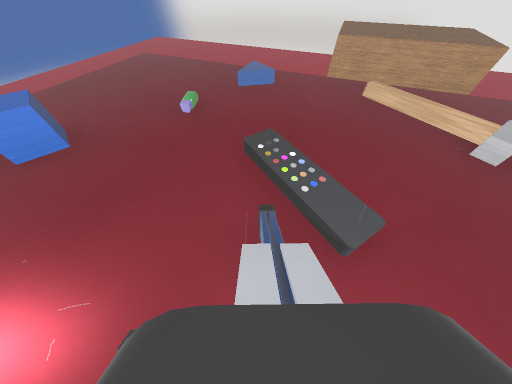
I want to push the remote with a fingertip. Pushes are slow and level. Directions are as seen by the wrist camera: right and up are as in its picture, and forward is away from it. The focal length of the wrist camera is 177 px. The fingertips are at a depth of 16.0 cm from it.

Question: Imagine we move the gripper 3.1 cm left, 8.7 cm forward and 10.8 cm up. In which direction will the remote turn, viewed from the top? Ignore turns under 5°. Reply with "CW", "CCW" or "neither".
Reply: neither
